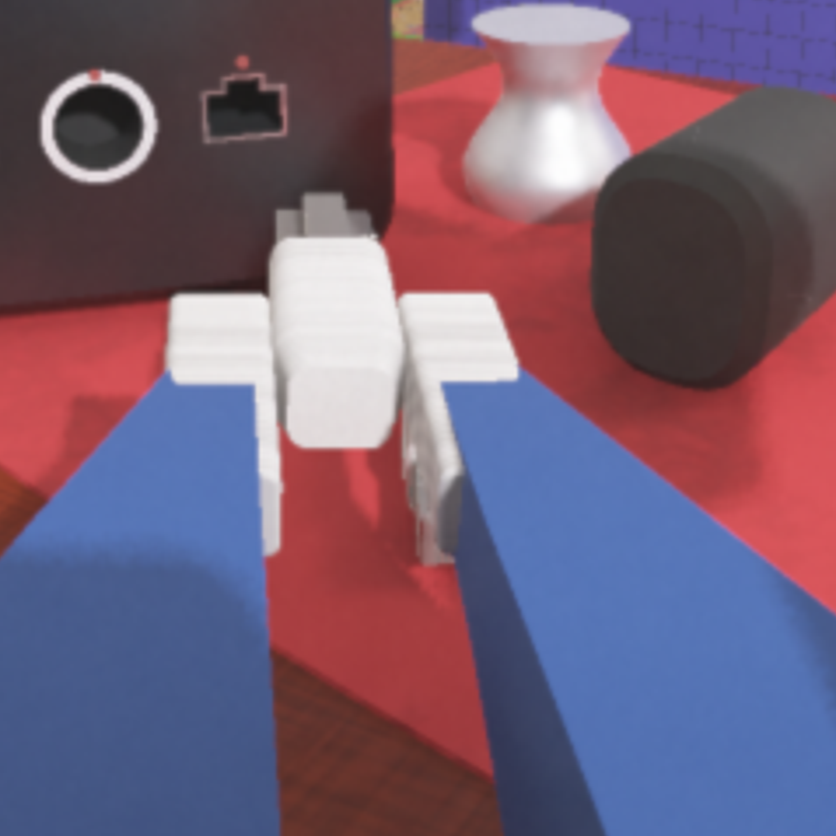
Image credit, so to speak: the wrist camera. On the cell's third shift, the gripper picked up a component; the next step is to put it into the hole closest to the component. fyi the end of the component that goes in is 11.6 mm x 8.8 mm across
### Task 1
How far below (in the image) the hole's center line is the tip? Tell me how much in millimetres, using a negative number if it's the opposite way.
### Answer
0
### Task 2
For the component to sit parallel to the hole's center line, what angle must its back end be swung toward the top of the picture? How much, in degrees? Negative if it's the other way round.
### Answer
0
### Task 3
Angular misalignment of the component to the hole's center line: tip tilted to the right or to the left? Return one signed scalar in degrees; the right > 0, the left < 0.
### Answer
+11
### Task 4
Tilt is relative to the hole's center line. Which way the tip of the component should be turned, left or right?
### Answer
It should be turned to the left.
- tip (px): [322, 234]
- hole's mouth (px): [244, 113]
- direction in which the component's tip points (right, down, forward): [0.02, -0.31, 0.95]
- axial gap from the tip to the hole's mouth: 54 mm
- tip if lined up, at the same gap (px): [320, 236]
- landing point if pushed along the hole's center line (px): [245, 111]
